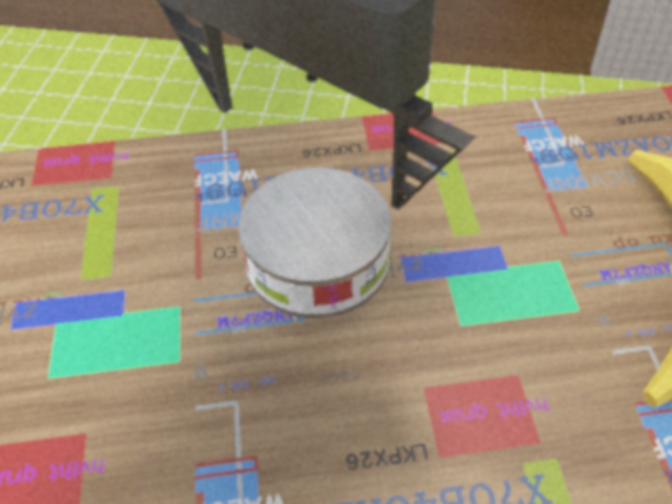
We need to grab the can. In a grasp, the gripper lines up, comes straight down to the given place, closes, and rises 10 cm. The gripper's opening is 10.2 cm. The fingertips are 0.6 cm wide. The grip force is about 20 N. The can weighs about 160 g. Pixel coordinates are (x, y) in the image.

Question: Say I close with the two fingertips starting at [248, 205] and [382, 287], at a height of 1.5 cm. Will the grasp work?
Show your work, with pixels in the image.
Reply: Way in: clear.
The fingers overlap it by 2.0 cm from their tips.
Width at the pads: 8.4 cm
Once gripped, the pads press on it head-on.
Weight: about 160 g
Center of mass: [316, 241], 0.3 cm horizontally from the middle of where it's gripped
The pads can hold that.
Answer: Yes.
